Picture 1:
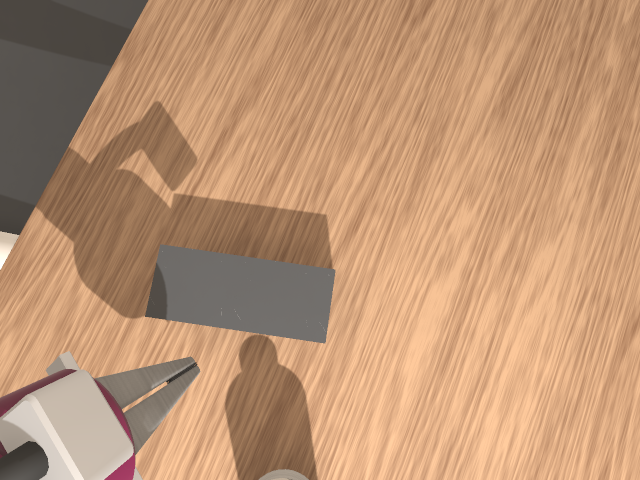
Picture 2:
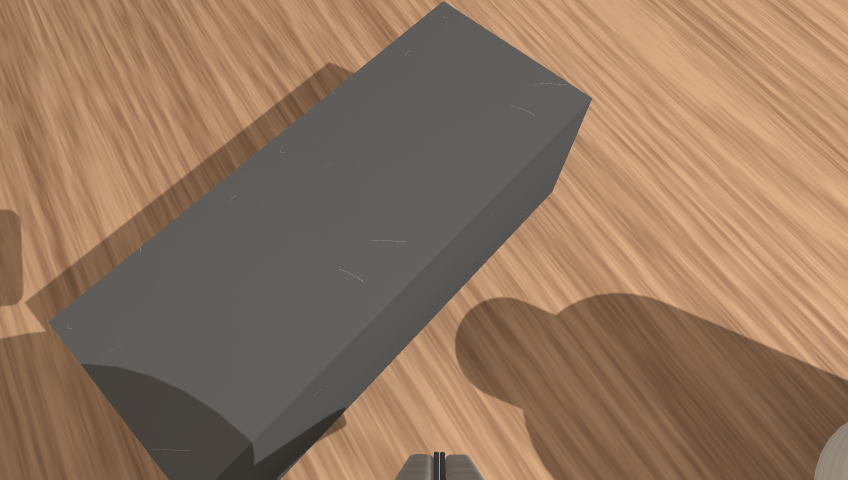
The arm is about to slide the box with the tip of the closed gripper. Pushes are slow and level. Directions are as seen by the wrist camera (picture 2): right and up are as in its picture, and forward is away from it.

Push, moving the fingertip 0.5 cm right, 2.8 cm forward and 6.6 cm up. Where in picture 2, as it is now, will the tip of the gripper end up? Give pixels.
(455, 183)

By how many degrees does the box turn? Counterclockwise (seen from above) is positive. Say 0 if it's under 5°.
15

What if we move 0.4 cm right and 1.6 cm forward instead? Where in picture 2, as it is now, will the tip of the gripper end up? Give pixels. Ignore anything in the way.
(451, 437)

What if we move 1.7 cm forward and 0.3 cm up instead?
(438, 423)
